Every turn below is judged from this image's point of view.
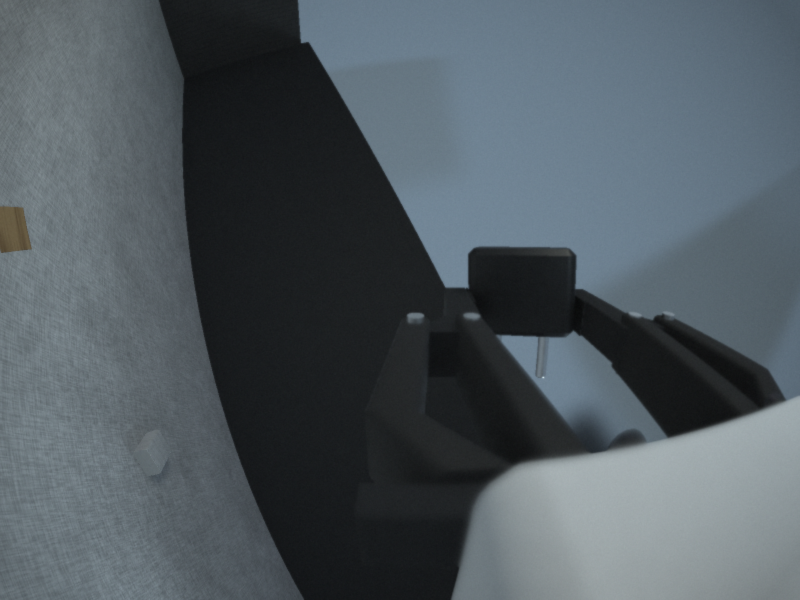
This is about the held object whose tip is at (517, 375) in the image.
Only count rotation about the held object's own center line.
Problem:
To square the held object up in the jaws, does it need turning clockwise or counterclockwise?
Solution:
counterclockwise
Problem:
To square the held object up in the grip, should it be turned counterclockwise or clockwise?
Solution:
counterclockwise
